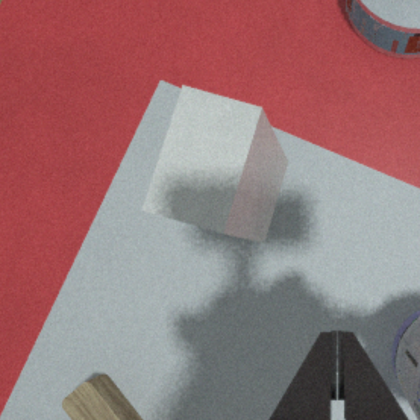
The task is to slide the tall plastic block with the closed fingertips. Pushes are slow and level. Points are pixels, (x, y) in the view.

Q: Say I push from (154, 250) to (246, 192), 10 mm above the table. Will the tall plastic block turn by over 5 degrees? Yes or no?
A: Yes
